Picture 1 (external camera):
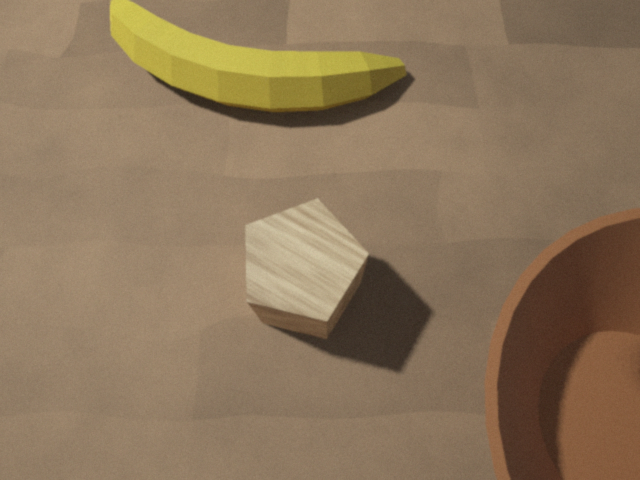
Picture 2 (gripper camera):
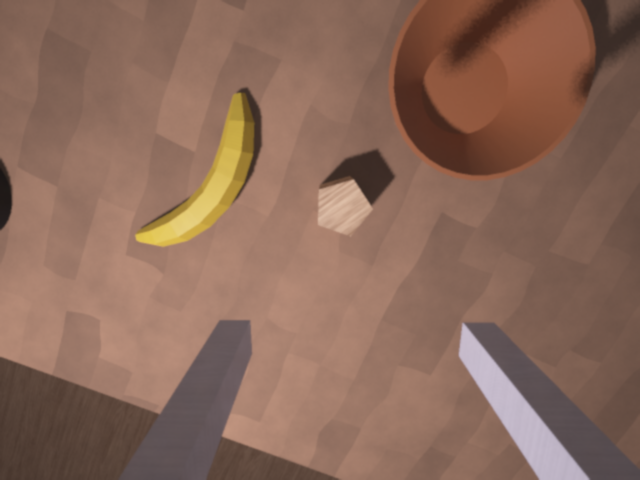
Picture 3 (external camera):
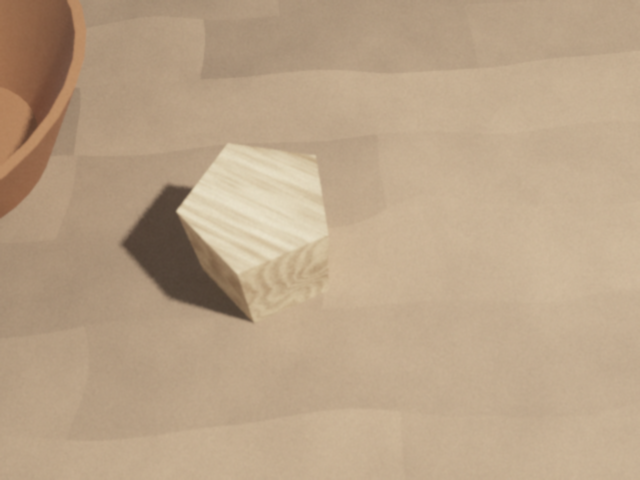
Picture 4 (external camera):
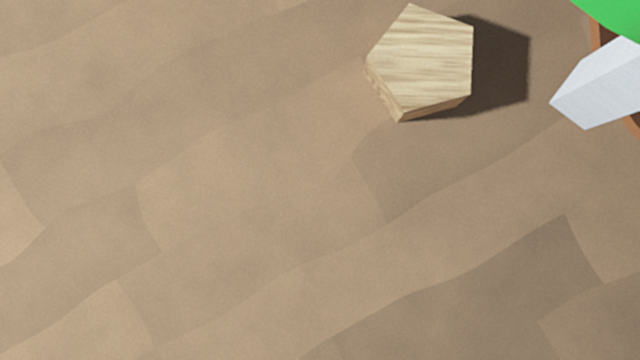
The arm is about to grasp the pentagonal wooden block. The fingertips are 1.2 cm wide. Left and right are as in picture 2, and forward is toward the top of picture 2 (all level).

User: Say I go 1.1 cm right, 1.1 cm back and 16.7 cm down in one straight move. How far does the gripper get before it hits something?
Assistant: All the way
